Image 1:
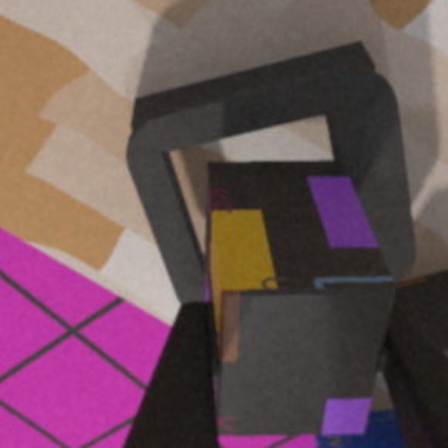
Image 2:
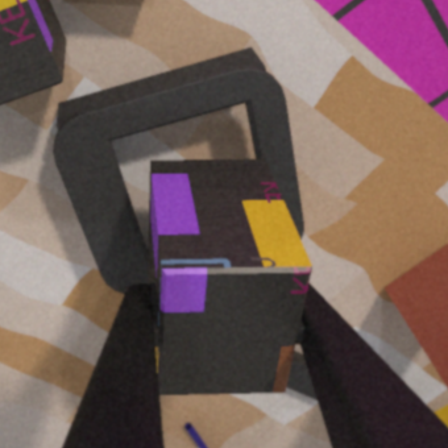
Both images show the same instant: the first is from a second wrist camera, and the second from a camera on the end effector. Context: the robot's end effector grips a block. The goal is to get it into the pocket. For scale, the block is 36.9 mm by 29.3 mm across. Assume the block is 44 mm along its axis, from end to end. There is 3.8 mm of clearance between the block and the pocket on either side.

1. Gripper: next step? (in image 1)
Swing the block's rear end 2° left, pivoting on its leading end. Turn it 16° counterclockwise, as seen from its rear end. Then push it straight in.

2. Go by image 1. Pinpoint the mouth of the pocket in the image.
(266,213)

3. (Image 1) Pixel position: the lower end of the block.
(267,228)

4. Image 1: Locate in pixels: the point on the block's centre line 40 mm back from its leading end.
(295,353)

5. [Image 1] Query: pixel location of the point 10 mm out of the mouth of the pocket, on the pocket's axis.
(269,238)

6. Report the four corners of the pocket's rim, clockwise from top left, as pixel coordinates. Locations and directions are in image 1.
(168,154), (326,116), (354,267), (215,295)

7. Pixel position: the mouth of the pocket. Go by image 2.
(195,192)

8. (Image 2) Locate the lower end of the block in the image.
(202,217)

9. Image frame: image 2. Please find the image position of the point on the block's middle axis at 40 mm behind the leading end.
(226,324)

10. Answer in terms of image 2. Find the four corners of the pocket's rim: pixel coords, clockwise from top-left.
(110,143), (246,105), (271,236), (152,267)

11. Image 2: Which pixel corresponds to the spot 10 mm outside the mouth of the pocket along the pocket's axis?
(201,212)

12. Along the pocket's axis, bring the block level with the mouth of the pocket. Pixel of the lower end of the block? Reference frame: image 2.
(197,199)

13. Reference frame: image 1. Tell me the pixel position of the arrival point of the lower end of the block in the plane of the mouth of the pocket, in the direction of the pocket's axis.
(264,206)

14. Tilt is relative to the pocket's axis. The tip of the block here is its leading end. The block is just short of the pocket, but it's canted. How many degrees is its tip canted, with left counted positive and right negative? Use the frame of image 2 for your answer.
-2°

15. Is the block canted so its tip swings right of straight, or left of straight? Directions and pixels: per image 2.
Right
